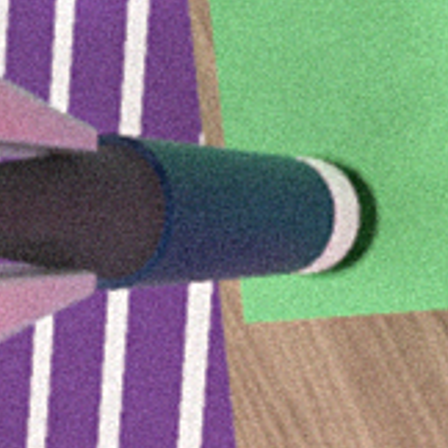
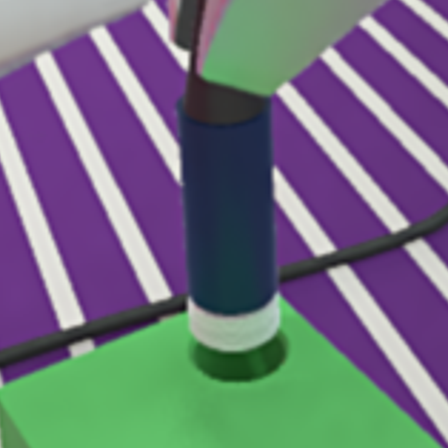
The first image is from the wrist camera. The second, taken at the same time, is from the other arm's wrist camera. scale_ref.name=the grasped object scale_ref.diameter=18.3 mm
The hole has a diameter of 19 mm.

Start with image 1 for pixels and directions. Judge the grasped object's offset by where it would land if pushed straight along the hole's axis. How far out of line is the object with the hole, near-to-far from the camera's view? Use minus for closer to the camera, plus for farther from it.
-0.8 mm
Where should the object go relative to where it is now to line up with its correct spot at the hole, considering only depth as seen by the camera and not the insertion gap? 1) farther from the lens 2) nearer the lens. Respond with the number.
1
